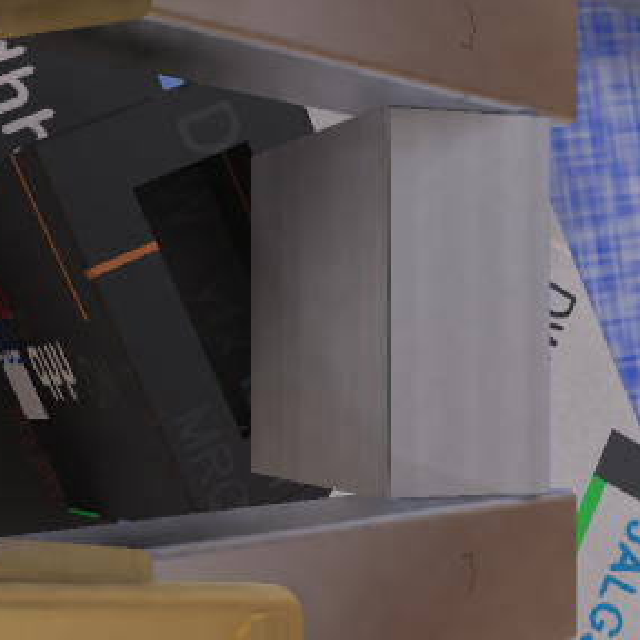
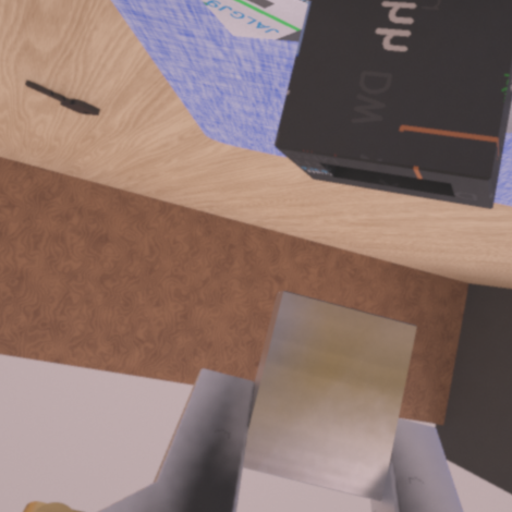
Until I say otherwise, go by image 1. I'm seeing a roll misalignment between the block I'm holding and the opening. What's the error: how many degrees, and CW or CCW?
24° CW
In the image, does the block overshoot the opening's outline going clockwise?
Yes.
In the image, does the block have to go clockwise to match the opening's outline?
No.
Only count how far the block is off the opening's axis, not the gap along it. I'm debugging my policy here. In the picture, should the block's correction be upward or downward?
Upward
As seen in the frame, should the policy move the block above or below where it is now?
Above
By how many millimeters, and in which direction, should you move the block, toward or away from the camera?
3.2 mm away from the camera
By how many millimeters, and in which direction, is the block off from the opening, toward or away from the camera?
3.2 mm toward the camera
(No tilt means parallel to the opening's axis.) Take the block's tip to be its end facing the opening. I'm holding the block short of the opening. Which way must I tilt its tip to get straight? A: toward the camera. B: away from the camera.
A
